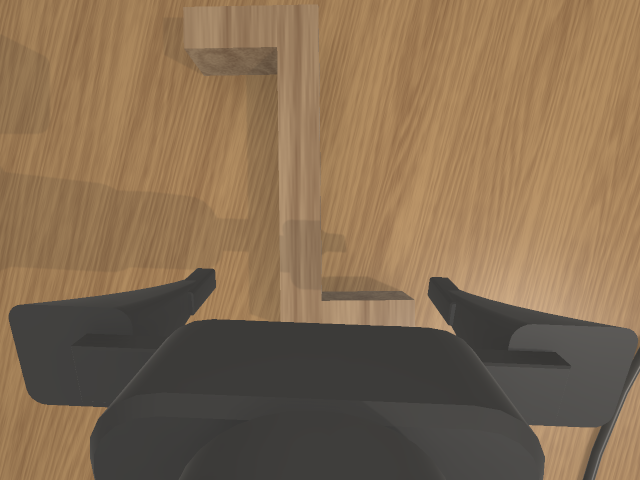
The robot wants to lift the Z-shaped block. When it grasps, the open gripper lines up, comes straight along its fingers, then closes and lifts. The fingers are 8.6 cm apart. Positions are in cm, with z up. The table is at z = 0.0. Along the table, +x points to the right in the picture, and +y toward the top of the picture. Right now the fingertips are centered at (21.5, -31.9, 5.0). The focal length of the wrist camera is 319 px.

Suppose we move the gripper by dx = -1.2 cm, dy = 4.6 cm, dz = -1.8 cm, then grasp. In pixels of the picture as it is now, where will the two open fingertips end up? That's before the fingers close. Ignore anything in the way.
(203, 173) and (390, 179)

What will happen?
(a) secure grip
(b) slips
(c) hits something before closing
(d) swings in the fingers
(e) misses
e
